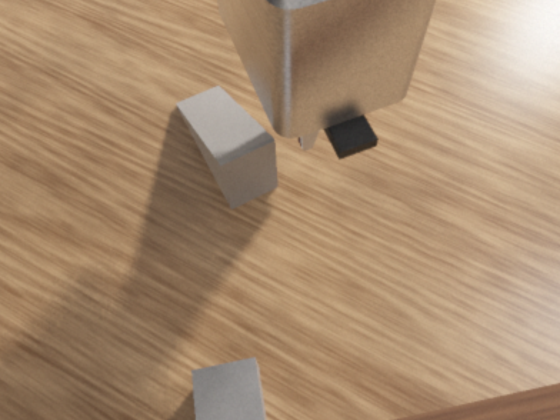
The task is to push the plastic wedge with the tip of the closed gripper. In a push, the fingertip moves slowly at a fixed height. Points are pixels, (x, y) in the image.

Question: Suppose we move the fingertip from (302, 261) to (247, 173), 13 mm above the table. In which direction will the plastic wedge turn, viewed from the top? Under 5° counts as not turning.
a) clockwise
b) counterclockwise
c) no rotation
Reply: c
